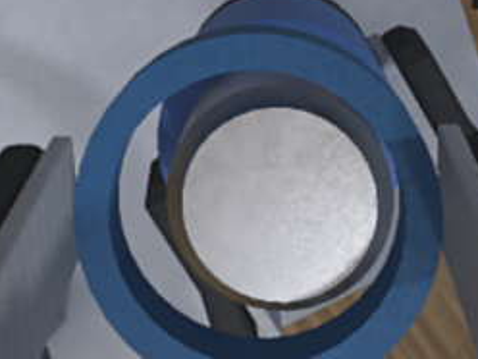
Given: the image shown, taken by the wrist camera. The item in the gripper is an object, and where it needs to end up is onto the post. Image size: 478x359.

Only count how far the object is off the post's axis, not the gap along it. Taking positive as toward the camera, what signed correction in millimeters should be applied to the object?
-0.6 mm
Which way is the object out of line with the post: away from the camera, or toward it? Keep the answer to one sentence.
It is out of line toward the camera.
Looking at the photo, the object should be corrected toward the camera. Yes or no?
No
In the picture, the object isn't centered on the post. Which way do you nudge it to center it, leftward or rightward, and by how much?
Rightward, 2.3 mm
